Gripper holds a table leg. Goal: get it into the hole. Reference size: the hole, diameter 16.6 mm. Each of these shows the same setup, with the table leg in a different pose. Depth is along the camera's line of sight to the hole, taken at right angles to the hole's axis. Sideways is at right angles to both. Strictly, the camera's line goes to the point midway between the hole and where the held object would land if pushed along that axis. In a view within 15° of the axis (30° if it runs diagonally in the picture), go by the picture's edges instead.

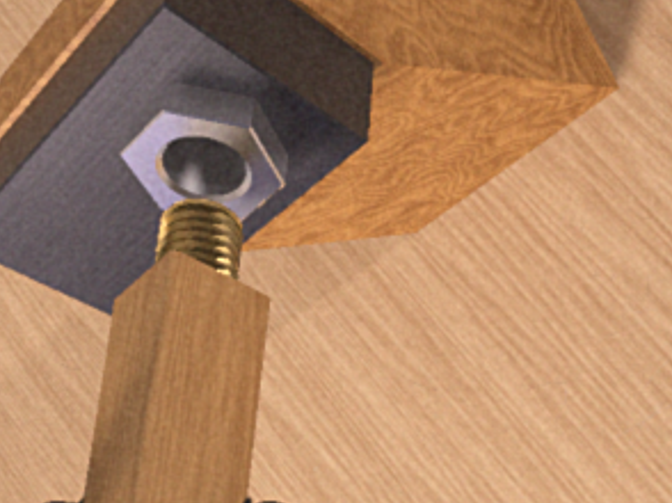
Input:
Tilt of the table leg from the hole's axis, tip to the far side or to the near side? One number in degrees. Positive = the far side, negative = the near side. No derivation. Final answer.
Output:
-0.3

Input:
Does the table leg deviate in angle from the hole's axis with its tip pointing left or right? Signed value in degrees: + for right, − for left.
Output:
-1.8

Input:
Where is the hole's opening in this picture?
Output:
(203, 170)

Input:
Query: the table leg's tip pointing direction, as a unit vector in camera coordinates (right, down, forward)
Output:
[-0.05, -0.85, 0.53]

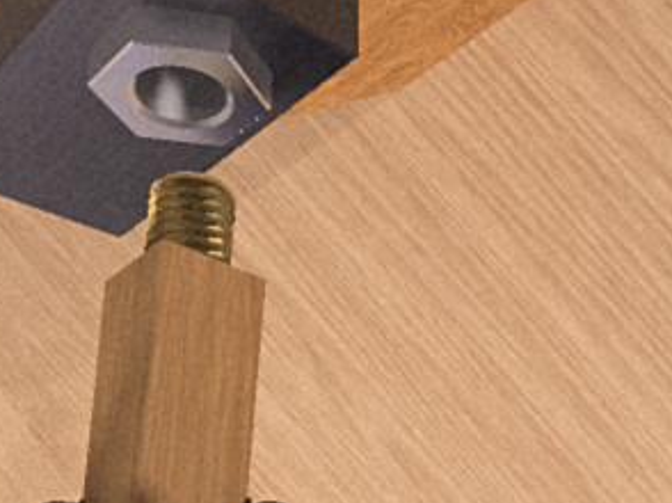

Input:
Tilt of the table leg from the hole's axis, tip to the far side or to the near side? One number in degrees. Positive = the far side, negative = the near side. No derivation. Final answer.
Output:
2.1

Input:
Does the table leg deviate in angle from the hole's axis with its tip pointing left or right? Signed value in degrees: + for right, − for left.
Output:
1.6

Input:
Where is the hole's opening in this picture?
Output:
(180, 98)

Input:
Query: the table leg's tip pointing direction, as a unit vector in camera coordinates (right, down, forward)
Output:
[-0.04, -0.92, 0.39]

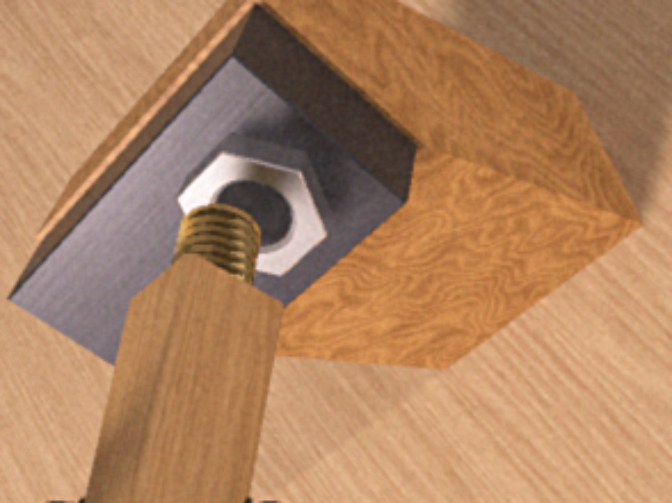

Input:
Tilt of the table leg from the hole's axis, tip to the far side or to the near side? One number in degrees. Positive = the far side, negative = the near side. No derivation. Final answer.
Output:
-11.6

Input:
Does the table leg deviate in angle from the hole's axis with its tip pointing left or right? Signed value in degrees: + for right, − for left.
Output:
-6.6

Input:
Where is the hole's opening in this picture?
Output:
(252, 217)

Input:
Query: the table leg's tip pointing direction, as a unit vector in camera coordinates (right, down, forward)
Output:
[0.00, -0.83, 0.55]

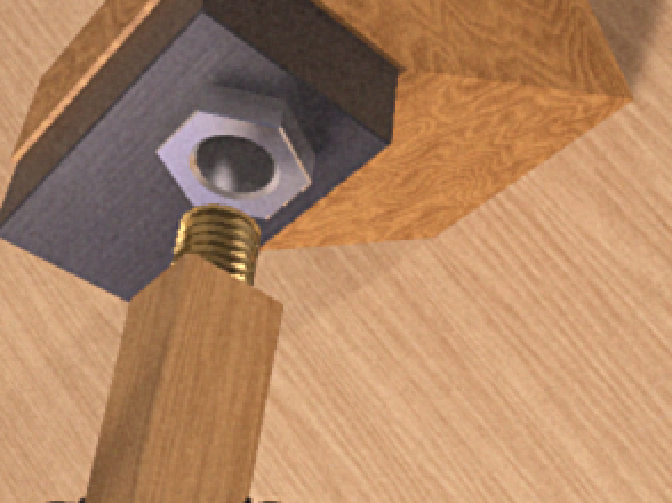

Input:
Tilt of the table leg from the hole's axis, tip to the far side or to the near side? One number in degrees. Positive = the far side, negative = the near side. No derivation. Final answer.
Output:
0.0

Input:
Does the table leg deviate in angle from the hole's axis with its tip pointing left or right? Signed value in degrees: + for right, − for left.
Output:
0.0

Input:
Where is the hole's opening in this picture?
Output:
(234, 168)

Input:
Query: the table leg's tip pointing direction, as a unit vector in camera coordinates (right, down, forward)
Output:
[0.00, -0.83, 0.55]

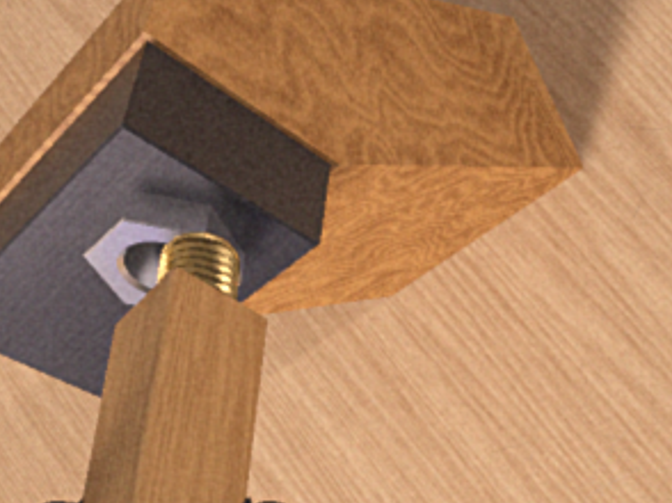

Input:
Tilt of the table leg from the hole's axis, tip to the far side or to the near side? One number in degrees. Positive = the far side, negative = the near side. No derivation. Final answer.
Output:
9.2

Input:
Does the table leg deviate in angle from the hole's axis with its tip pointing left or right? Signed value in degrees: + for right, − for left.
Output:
-1.8

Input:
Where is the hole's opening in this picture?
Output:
(162, 271)

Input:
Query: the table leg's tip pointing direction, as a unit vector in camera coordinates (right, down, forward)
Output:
[-0.09, -0.75, 0.66]

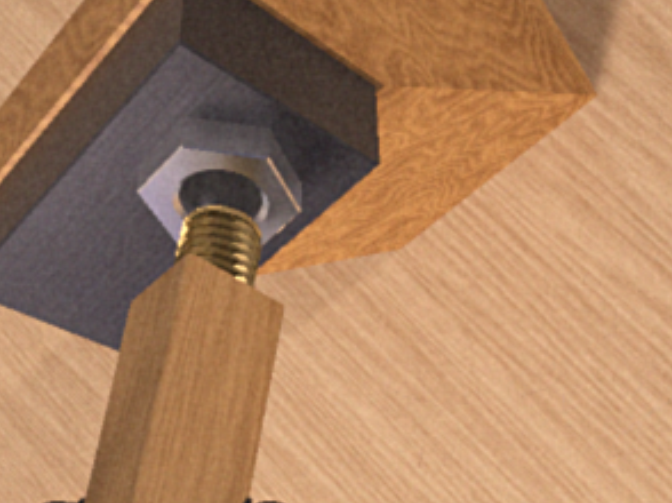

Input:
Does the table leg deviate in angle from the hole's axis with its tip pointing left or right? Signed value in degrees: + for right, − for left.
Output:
6.3

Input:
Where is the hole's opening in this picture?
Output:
(220, 203)

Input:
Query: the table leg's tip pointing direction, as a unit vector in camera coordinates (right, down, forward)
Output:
[0.00, -0.83, 0.56]

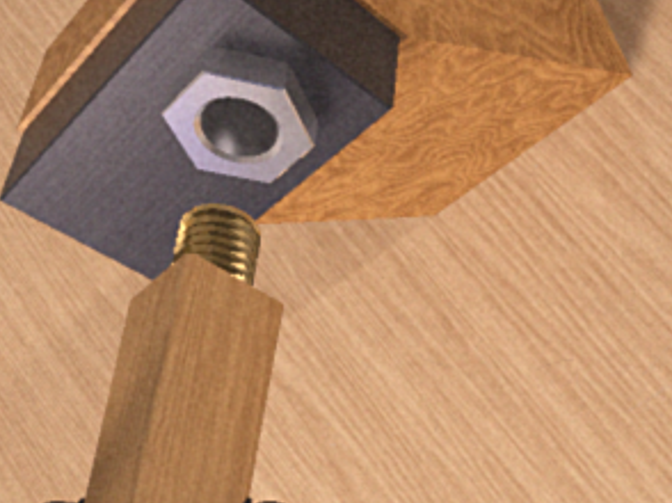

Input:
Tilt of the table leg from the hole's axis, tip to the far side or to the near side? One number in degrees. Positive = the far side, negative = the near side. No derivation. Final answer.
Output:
0.0

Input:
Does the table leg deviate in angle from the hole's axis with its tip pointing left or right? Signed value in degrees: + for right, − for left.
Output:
0.0

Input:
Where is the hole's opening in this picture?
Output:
(238, 131)

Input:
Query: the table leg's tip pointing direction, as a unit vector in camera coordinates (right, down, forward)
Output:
[0.00, -0.83, 0.55]

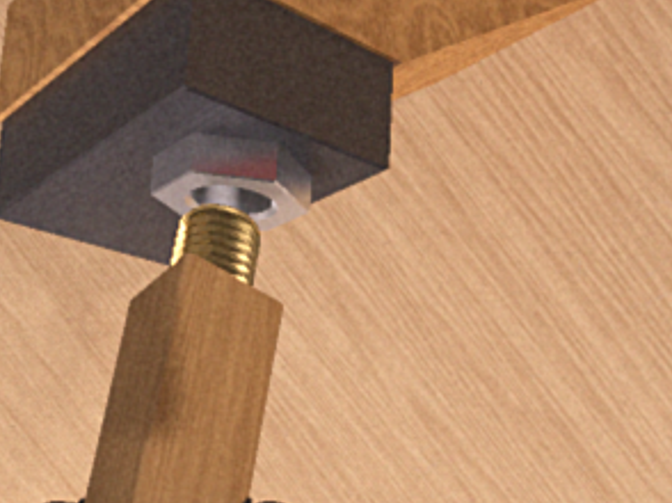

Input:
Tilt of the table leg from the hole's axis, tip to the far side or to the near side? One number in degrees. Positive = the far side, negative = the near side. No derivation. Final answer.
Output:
20.7

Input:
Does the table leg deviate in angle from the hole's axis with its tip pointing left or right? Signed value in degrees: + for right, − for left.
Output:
5.2

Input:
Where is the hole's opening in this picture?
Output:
(231, 204)

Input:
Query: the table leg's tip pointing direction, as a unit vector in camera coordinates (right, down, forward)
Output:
[0.00, -0.83, 0.55]
